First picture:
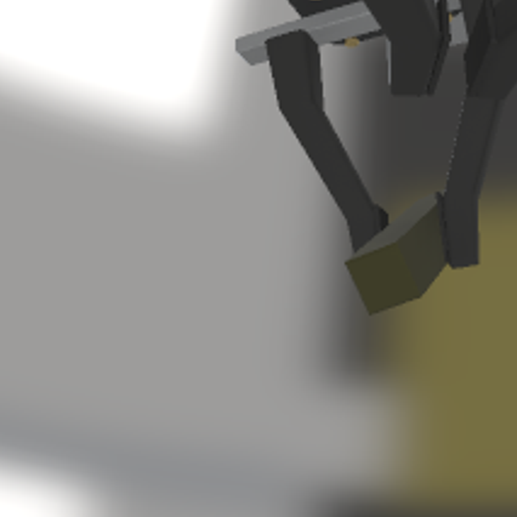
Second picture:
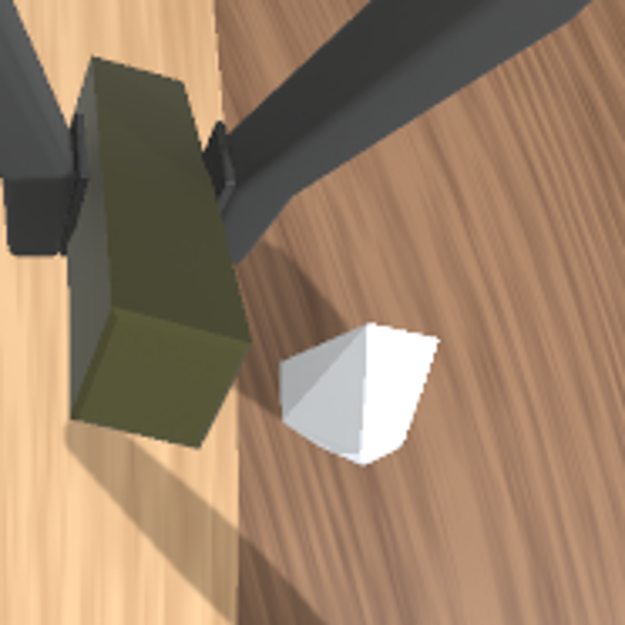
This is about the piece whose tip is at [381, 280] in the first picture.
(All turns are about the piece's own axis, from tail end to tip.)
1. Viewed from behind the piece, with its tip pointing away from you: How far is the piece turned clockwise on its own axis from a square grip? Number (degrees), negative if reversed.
11.4
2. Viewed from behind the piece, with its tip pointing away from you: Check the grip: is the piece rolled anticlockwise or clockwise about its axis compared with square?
Clockwise
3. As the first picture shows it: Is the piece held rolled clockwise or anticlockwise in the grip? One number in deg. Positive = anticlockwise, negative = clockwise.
11.4
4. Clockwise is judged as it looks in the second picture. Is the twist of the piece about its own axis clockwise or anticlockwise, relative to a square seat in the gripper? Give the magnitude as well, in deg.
Clockwise, 11.4 degrees
